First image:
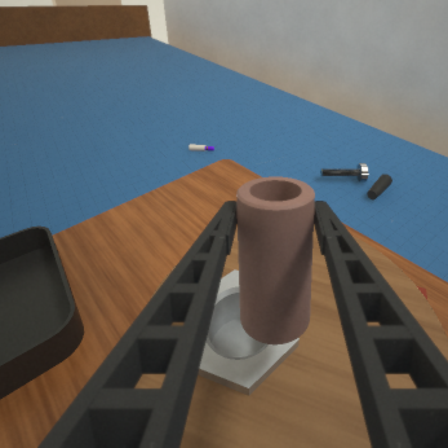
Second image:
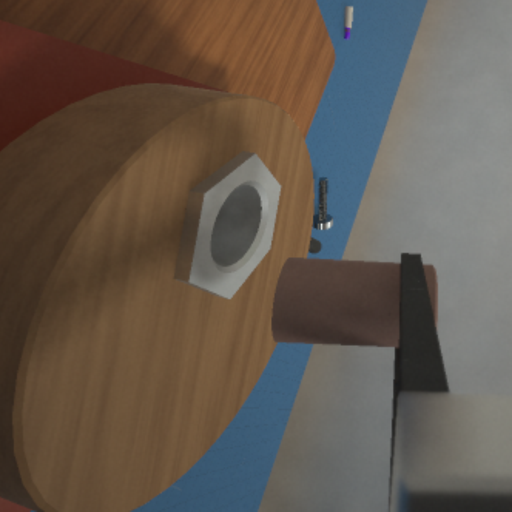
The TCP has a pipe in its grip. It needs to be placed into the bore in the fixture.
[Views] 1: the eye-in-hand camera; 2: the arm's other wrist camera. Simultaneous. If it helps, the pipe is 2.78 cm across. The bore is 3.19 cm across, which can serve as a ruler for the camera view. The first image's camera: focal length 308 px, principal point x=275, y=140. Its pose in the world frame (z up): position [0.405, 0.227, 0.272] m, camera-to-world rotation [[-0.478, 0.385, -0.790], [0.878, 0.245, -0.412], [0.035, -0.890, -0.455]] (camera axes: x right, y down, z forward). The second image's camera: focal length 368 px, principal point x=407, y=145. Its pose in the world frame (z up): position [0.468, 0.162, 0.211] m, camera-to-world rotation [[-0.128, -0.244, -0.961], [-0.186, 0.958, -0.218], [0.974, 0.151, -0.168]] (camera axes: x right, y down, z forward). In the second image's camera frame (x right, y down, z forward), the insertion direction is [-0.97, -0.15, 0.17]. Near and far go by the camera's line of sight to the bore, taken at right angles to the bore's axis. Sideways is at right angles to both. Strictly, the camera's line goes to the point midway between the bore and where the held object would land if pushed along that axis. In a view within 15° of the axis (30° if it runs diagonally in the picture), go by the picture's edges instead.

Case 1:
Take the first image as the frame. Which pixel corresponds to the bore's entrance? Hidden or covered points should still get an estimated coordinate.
x=240, y=318
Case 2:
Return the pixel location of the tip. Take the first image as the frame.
x=275, y=313
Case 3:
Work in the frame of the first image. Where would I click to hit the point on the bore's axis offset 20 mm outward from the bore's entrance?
x=239, y=291
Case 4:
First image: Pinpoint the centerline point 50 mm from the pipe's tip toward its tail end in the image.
x=275, y=197
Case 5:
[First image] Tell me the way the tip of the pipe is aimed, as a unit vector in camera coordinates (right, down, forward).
[0.00, 0.97, 0.25]
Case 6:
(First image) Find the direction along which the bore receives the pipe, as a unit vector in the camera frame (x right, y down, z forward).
[-0.04, 0.89, 0.46]
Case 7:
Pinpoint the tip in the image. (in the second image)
x=284, y=298
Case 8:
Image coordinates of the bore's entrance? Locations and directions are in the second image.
x=243, y=225
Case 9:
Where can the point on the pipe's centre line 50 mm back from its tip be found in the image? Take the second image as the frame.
x=424, y=304
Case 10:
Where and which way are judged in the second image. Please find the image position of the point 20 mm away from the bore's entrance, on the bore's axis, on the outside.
x=289, y=235
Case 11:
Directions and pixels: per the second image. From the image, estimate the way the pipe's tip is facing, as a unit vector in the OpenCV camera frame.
[-1.00, -0.06, -0.04]
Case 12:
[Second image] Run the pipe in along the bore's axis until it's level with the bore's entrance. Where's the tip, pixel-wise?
x=218, y=282
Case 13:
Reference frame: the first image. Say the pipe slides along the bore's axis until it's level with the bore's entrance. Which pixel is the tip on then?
x=273, y=352
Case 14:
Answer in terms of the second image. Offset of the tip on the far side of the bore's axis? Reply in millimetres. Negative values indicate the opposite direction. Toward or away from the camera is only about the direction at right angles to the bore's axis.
-2.1
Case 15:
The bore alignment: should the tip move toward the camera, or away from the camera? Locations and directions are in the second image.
away
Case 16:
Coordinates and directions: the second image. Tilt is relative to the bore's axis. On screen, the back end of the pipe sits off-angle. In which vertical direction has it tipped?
Up
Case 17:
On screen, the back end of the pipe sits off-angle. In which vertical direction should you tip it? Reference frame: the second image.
Down
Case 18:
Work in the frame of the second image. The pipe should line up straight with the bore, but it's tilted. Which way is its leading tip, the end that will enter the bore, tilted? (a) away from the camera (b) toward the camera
b
